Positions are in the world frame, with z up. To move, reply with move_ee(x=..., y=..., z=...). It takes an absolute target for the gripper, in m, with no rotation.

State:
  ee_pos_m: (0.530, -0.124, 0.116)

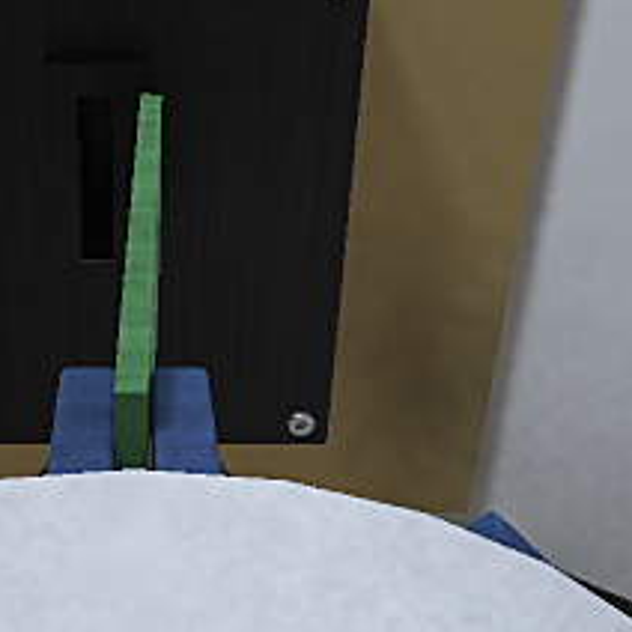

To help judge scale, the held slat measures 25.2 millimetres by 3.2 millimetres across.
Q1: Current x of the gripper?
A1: 0.530
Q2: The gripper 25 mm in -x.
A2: move_ee(x=0.505, y=-0.124, z=0.116)
